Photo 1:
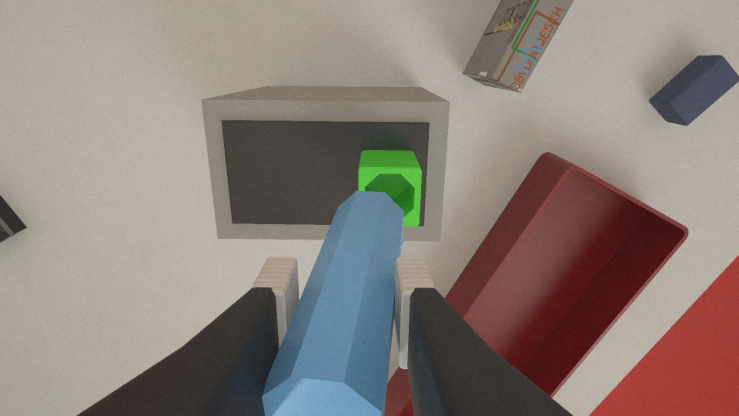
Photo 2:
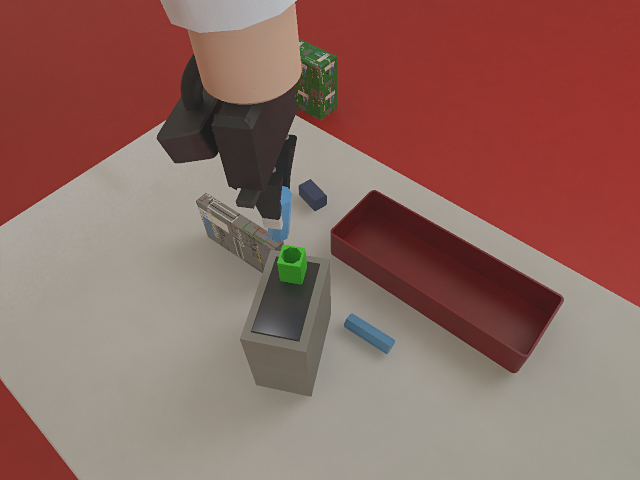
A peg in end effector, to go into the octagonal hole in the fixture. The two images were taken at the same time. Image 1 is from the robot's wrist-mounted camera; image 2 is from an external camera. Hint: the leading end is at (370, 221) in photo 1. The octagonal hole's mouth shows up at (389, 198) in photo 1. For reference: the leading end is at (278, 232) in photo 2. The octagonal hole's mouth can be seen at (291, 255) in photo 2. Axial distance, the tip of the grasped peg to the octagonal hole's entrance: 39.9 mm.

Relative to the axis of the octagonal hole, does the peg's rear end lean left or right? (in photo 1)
Left
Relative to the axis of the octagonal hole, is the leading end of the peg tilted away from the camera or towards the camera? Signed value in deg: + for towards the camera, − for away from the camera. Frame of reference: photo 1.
8.2
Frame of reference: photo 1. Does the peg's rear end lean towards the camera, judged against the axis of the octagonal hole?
No
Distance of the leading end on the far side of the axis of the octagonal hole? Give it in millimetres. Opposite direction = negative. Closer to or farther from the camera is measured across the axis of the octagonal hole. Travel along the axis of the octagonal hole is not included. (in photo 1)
-6.7
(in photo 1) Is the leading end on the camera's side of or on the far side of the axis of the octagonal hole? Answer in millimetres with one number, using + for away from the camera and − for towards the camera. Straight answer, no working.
-6.7
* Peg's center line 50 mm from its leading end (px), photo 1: (331, 379)
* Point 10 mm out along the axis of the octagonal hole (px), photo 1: (390, 207)
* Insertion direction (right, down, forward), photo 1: [0.02, -0.32, 0.95]
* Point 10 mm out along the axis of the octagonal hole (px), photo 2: (290, 248)
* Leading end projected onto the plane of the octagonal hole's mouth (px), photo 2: (282, 259)
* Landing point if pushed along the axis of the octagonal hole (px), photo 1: (372, 180)
